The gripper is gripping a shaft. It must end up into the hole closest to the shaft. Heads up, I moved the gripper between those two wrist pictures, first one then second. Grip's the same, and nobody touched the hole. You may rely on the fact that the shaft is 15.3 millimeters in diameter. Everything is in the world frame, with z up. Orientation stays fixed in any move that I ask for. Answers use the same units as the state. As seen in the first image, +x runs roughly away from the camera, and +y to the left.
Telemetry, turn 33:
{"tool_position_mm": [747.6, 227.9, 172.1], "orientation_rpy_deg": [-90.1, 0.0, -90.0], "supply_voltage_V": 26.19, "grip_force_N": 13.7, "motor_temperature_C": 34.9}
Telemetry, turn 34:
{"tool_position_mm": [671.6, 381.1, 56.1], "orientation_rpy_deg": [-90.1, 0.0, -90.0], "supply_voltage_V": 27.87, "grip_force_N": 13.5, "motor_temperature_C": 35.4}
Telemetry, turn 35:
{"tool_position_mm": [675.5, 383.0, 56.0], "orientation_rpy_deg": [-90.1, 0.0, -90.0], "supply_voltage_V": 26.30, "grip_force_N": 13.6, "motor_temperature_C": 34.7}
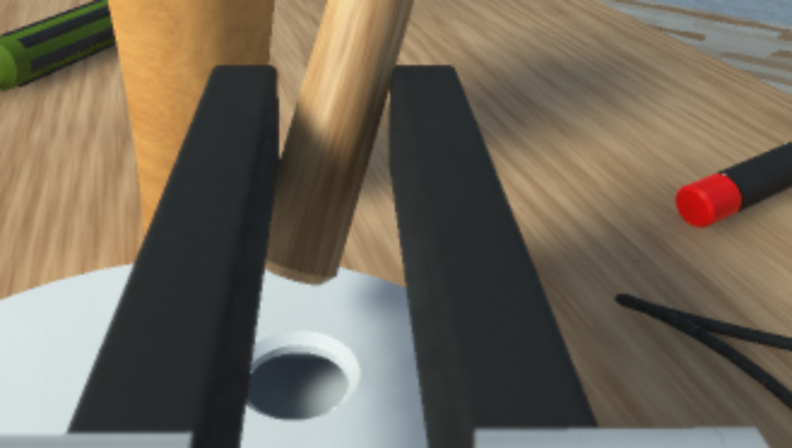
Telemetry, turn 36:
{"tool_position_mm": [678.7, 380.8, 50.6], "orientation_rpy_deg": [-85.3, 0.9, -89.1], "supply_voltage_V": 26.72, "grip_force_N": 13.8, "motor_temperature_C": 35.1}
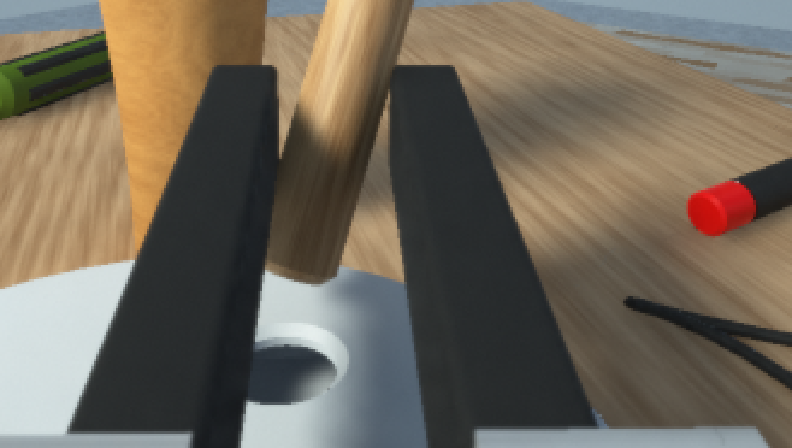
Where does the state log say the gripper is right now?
[678.7, 380.8, 50.6]
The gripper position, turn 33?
[747.6, 227.9, 172.1]
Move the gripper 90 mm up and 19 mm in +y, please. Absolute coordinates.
[678.7, 399.8, 140.6]
